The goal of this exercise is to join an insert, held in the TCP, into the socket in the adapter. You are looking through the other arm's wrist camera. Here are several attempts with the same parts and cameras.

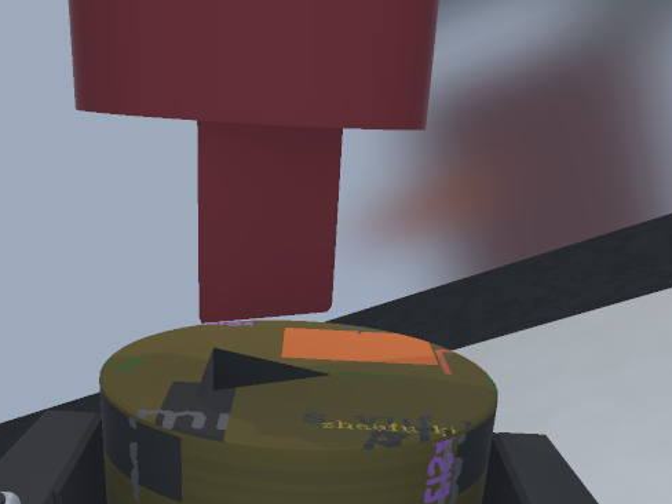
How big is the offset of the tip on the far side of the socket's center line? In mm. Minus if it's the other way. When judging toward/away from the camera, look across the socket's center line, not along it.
0.0
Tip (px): (249, 307)
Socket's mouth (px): (248, 370)

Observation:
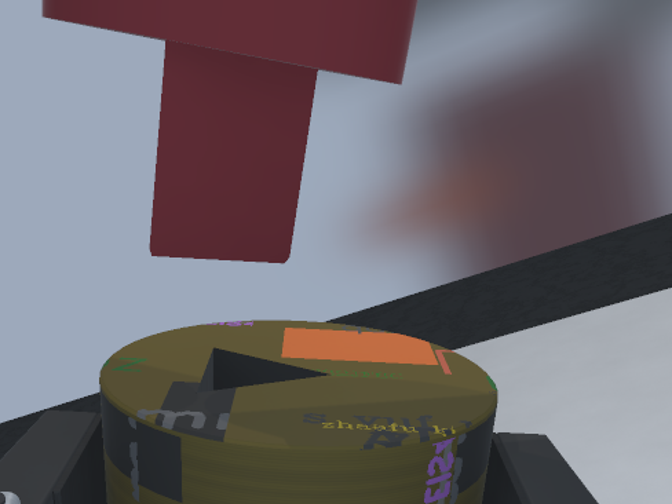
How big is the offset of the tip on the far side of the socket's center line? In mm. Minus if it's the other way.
0.8
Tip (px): (204, 249)
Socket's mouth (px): (248, 370)

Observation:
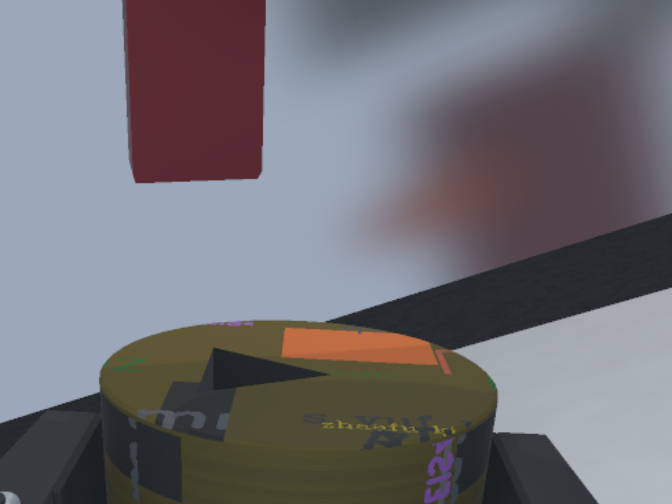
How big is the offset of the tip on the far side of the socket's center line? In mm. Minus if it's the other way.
2.8
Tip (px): (175, 176)
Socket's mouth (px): (248, 370)

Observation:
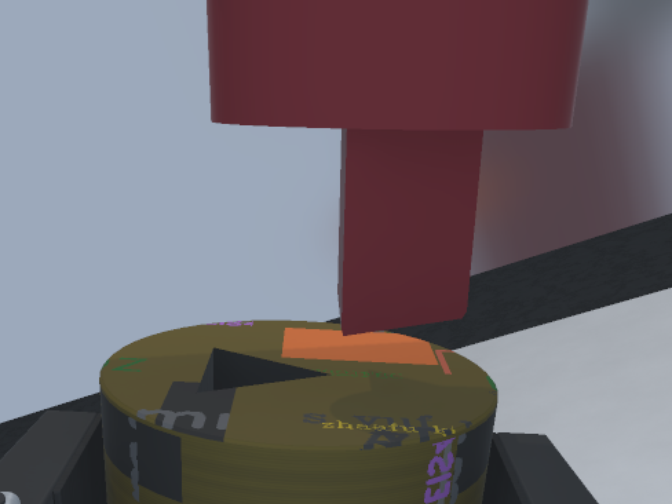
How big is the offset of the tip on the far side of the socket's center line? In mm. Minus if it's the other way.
-3.5
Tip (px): (381, 317)
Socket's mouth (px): (248, 370)

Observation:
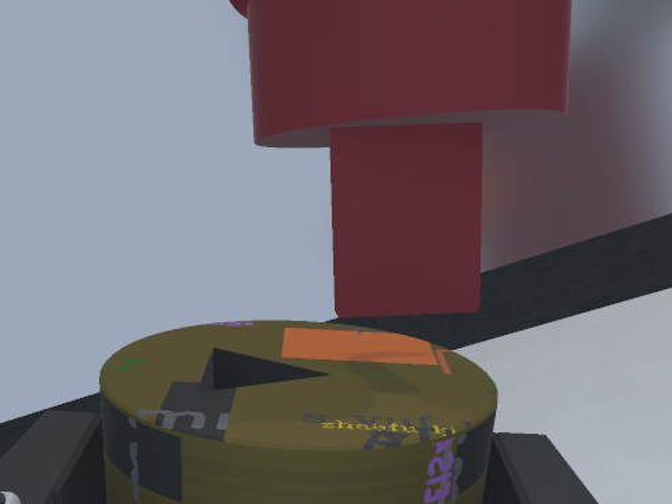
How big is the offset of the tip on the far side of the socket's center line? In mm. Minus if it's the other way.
4.0
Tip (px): (401, 312)
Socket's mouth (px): (248, 370)
